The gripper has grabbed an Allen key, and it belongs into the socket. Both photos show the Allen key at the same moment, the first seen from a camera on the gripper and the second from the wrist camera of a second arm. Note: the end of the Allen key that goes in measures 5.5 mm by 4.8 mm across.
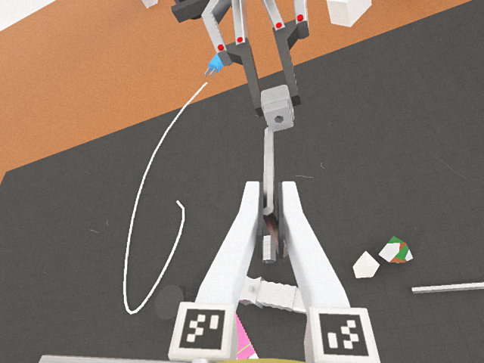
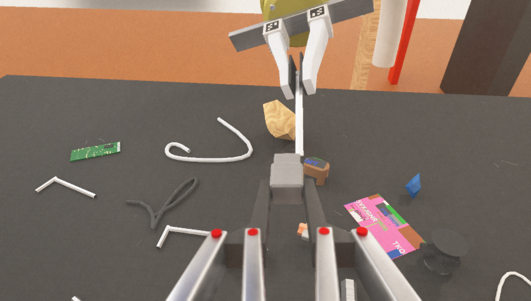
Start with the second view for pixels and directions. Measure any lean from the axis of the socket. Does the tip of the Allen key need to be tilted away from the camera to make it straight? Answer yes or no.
no
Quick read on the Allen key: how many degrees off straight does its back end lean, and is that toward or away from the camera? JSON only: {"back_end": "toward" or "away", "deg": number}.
{"back_end": "toward", "deg": 7}
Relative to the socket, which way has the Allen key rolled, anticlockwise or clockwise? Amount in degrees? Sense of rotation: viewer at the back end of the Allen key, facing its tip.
Unclear from this view: probably between 8° clockwise and 24° anticlockwise. I'd look again from closer, or from another side.
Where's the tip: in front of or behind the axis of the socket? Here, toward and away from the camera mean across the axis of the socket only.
Behind
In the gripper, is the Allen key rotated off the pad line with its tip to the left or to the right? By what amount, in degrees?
0°
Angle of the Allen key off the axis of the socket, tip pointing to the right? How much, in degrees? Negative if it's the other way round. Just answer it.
0
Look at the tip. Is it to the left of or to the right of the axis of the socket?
Right
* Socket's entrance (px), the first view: (278, 119)
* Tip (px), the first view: (268, 130)
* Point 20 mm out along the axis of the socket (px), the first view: (281, 139)
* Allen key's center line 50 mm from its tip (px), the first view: (268, 179)
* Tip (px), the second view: (299, 157)
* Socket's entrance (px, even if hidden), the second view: (287, 161)
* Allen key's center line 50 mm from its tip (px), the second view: (299, 99)
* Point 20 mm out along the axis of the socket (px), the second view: (287, 138)
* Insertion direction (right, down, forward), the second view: [-0.06, 0.74, -0.67]
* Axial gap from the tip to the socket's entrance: 5.4 mm
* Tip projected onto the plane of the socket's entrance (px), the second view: (299, 163)
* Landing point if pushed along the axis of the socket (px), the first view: (268, 125)
